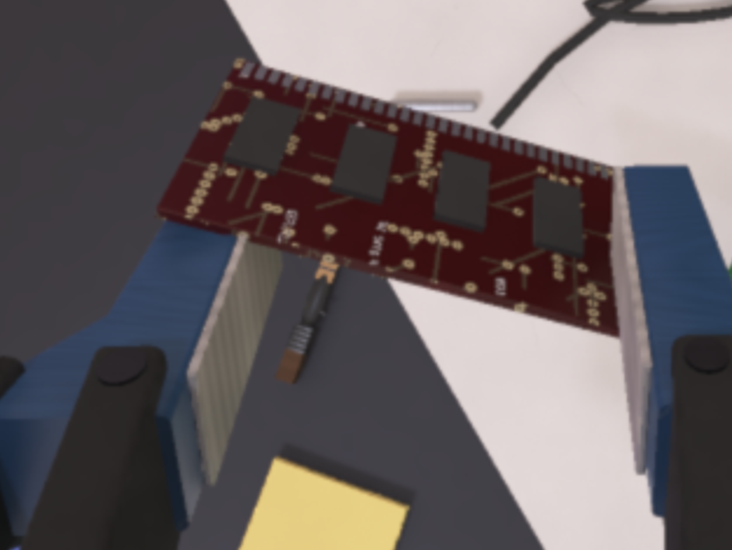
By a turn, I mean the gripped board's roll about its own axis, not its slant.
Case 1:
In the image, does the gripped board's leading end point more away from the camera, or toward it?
away
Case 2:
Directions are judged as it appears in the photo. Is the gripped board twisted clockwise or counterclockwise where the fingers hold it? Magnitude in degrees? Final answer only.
clockwise, 19°
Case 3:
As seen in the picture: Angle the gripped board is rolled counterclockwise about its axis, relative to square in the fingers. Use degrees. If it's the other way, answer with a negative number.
-19
